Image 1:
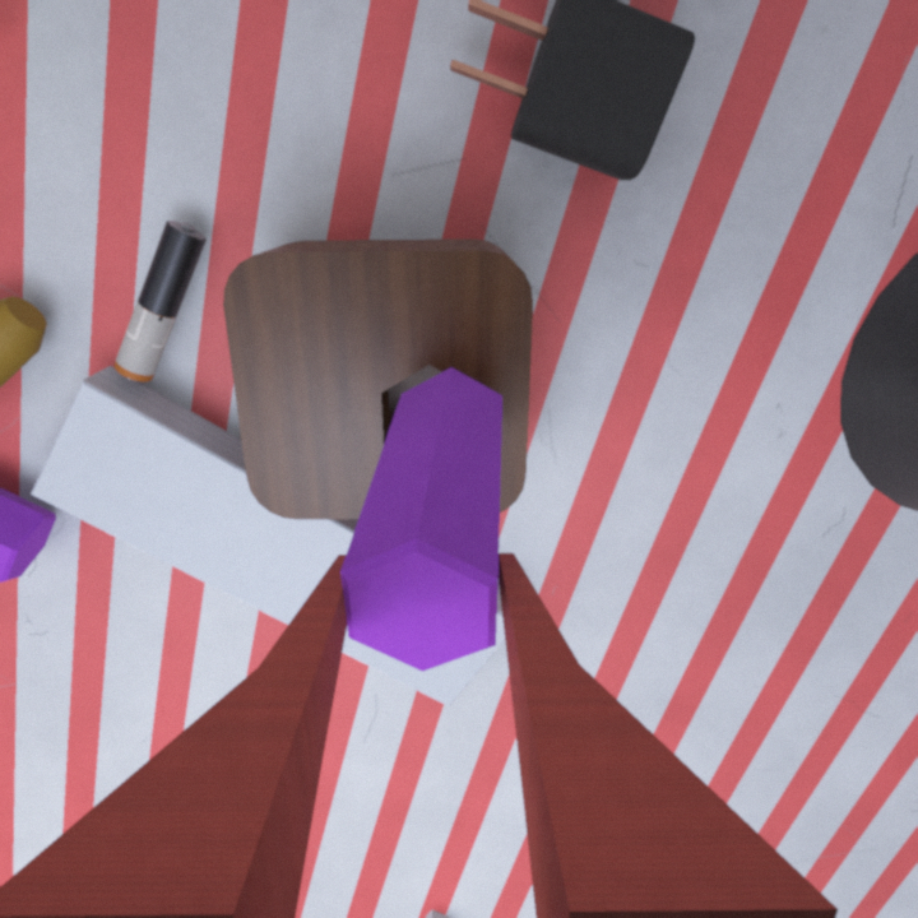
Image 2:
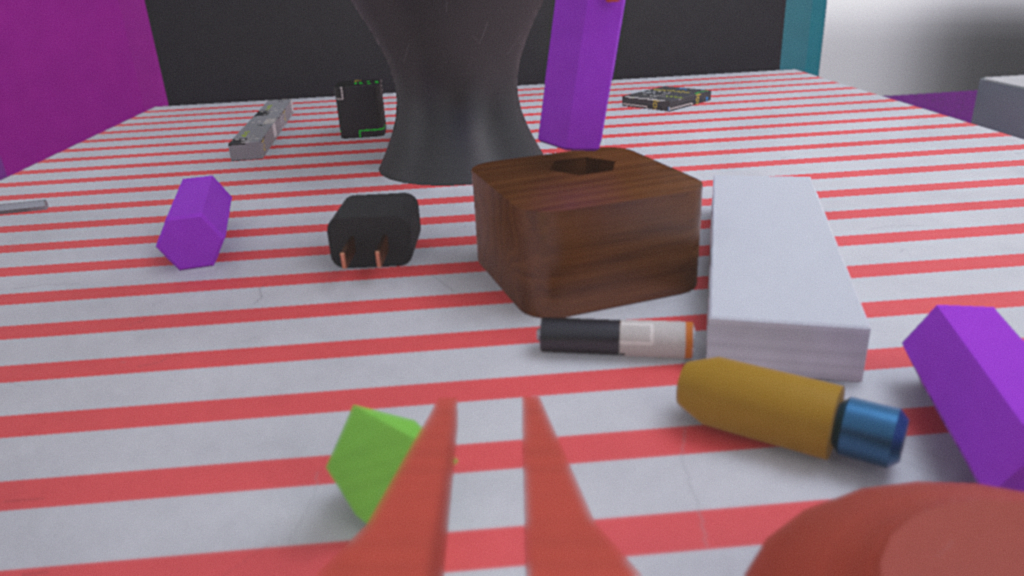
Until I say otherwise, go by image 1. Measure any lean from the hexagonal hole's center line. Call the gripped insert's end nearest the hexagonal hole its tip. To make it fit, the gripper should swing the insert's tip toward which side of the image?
Left

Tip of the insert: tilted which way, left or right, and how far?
5° to the right

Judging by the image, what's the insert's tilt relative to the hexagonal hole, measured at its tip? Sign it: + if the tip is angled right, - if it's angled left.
5°

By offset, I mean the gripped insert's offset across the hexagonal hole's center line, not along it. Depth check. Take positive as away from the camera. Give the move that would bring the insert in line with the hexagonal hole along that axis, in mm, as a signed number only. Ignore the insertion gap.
+2.9

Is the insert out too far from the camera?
No

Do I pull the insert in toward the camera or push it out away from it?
Push it out away from the camera, 2.9 mm.

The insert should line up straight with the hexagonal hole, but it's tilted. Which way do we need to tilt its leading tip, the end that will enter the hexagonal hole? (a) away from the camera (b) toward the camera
a

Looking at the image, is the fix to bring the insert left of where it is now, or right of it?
The fix is to bring it left.

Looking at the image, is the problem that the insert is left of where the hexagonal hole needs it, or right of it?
It's right of it.
